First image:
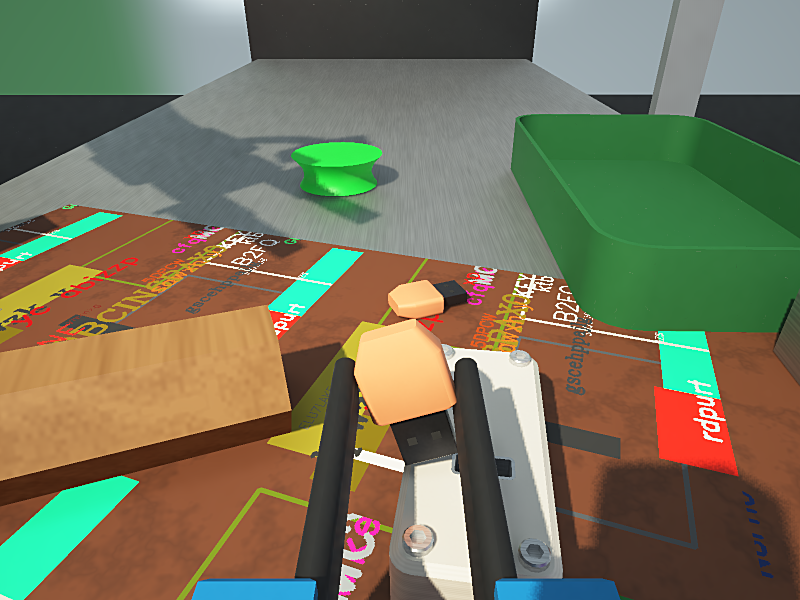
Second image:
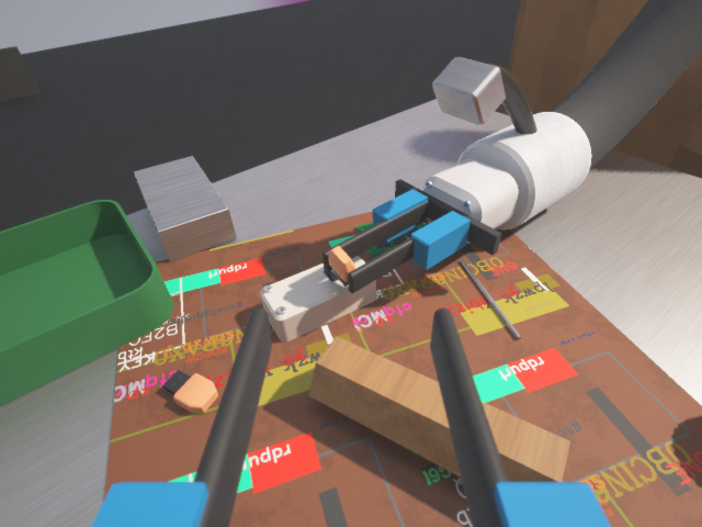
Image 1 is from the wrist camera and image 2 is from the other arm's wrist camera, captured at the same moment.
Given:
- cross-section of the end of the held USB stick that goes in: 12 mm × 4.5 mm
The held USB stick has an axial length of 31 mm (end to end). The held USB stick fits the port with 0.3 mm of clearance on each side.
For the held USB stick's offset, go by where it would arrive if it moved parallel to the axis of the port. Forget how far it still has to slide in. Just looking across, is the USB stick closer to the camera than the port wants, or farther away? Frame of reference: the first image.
closer
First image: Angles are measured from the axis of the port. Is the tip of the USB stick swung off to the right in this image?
Yes.
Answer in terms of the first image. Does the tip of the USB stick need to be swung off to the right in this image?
No.
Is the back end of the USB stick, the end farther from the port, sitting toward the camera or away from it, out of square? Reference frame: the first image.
Away from it
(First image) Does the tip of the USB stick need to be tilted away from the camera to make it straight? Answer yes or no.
yes
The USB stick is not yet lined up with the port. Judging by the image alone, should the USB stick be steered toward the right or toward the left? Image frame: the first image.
Toward the right
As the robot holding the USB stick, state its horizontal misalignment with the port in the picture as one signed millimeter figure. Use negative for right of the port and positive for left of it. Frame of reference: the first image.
+11.4 mm
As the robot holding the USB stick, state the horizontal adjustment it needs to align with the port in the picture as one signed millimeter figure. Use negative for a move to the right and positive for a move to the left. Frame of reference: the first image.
-11.4 mm
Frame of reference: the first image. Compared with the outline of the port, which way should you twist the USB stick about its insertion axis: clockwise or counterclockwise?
Twist it clockwise.
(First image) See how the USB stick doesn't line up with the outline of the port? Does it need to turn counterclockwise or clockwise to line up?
clockwise
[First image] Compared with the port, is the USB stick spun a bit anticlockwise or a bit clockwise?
anticlockwise
